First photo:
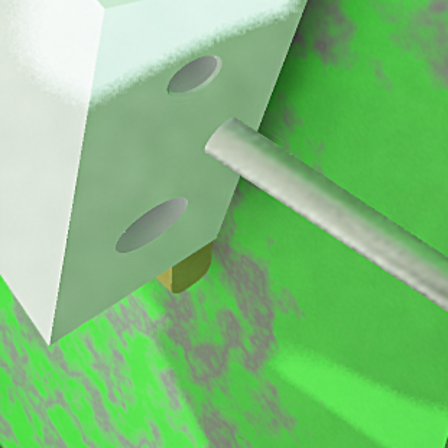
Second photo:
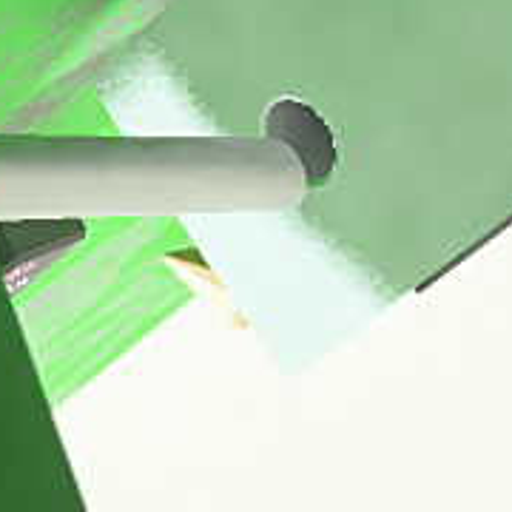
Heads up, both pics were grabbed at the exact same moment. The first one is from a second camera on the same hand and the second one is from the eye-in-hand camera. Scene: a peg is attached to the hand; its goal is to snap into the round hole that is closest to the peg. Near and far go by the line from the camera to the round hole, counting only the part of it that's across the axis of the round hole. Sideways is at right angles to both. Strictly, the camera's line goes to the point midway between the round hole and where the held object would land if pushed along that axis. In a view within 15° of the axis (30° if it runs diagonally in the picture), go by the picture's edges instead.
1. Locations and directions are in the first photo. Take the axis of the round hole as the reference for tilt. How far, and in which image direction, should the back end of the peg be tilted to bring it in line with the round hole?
12° to the left
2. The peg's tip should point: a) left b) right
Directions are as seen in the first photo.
b
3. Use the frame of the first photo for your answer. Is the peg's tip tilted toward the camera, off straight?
Yes.
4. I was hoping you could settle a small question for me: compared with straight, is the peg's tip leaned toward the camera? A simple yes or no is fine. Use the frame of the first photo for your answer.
Yes
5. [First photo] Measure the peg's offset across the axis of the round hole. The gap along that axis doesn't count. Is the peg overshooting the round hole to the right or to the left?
left
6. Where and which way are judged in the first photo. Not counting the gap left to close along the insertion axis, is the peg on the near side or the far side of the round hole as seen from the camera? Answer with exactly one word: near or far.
far
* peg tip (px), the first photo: (220, 134)
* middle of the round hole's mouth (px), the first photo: (195, 76)
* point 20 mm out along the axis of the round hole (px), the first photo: (313, 204)
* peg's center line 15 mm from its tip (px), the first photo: (338, 212)
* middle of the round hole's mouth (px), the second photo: (297, 140)
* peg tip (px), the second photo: (278, 173)
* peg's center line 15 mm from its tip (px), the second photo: (127, 175)
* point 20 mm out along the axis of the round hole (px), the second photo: (152, 224)
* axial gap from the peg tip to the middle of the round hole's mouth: 7.2 mm
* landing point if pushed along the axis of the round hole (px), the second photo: (324, 146)
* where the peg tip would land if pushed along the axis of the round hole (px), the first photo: (181, 90)
